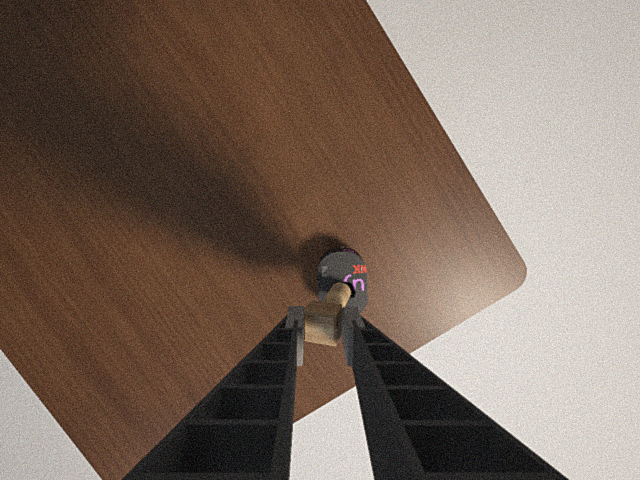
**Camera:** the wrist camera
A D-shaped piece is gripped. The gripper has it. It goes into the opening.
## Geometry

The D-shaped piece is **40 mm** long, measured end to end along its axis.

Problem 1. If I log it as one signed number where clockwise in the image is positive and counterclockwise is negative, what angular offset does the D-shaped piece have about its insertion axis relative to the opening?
5°
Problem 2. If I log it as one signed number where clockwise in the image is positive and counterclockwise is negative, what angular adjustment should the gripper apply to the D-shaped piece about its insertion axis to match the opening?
-5°
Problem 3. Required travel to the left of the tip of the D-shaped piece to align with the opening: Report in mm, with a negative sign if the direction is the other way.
-2.3
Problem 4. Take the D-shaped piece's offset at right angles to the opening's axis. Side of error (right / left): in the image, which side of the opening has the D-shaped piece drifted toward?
Left
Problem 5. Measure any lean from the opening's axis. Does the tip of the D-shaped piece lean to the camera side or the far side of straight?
It leans to the camera side, by 7°.
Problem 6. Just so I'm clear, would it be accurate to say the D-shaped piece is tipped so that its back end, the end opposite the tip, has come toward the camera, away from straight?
No
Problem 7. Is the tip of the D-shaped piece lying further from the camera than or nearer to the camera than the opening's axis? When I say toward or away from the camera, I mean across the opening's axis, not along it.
nearer
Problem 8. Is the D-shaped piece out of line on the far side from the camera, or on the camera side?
On the camera side, 1.2 mm.
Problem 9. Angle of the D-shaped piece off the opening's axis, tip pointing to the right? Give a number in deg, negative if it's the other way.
16
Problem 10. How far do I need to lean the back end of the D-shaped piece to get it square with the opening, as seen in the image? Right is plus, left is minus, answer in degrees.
16°
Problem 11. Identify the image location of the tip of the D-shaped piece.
[340, 291]
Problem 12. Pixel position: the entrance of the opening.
[345, 291]
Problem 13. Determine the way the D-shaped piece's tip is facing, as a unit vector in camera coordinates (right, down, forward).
[0.29, -0.28, 0.92]
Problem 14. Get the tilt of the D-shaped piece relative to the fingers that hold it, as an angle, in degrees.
20
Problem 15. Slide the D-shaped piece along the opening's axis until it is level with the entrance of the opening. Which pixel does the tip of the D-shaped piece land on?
[340, 290]
